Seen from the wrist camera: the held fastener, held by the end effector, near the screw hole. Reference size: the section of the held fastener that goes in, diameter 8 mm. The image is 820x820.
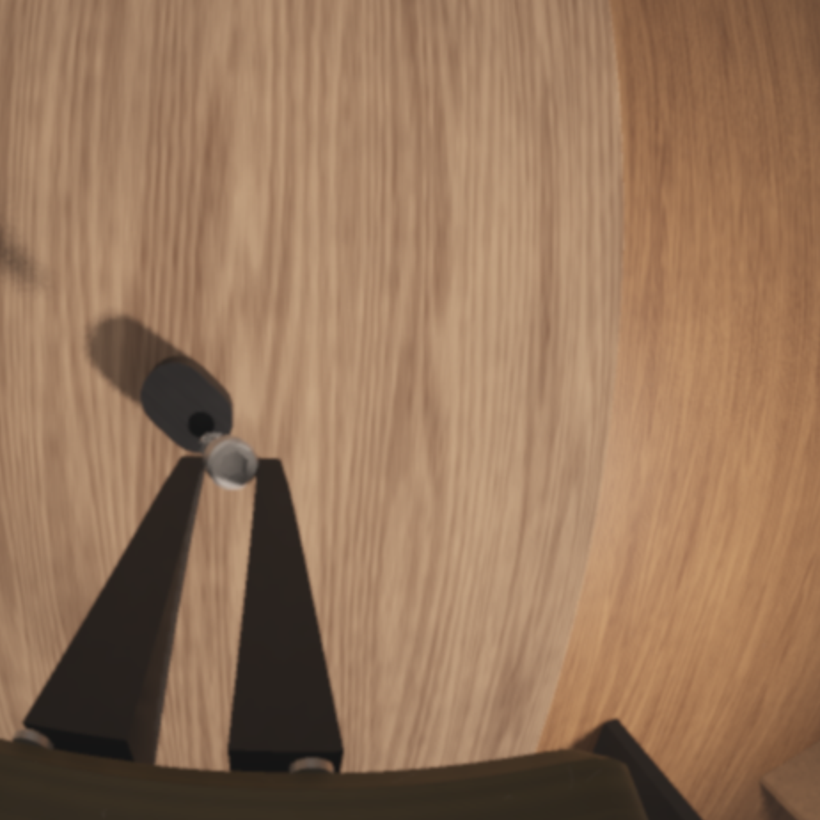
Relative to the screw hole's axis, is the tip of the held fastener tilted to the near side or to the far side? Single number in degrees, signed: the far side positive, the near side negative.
+9

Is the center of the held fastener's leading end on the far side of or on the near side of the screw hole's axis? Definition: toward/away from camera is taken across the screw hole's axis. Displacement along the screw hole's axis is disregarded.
near side

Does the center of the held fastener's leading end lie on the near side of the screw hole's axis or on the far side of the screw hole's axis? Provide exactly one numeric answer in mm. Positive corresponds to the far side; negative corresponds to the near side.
-3.6

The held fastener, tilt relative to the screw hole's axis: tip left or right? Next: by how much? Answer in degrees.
11° left

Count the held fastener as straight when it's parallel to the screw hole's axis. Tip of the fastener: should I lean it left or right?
Right.
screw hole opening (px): (200, 424)
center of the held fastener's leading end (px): (212, 446)
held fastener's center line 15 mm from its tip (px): (223, 455)
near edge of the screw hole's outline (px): (202, 411)
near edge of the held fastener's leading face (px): (214, 432)
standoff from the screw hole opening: 32.3 mm
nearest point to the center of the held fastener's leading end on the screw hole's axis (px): (195, 455)
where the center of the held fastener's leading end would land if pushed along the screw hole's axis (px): (215, 416)
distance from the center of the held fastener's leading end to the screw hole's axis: 5.7 mm
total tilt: 14°
